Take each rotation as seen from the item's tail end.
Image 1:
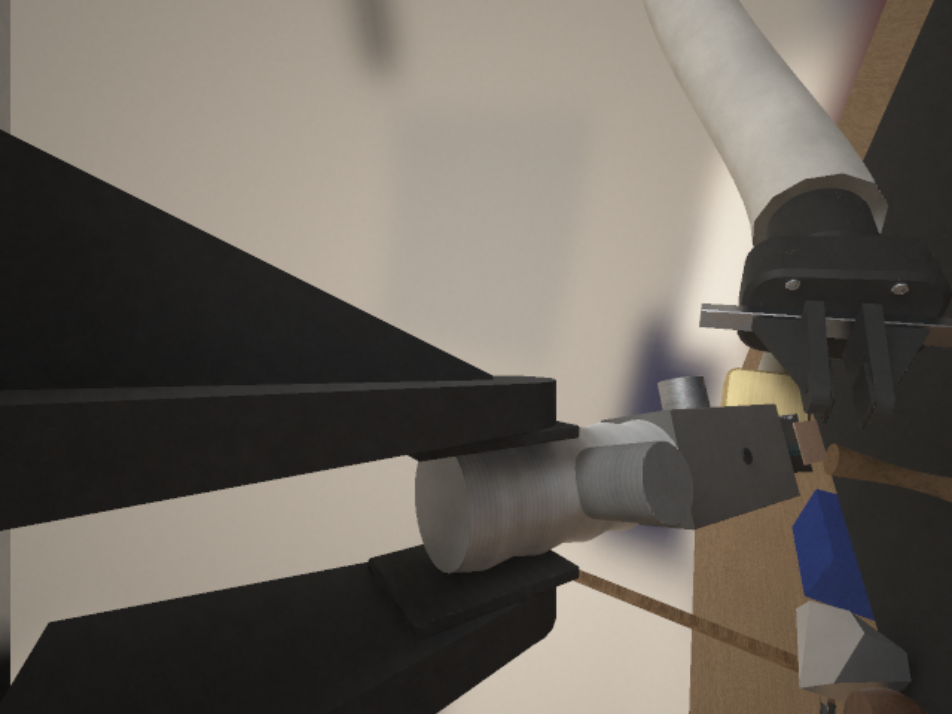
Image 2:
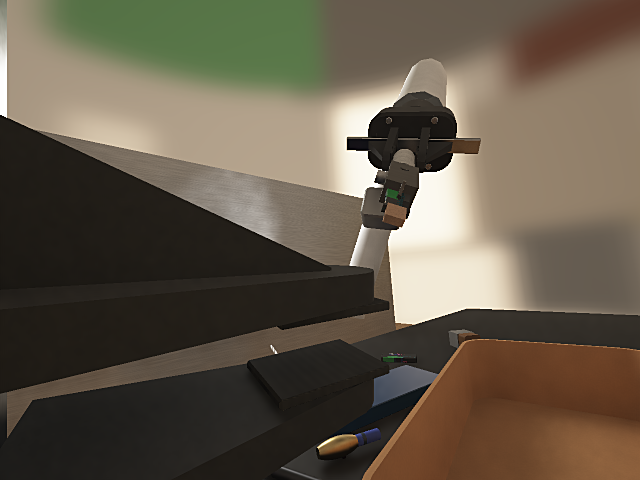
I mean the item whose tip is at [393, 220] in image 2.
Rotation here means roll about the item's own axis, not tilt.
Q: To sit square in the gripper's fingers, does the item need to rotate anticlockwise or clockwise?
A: clockwise
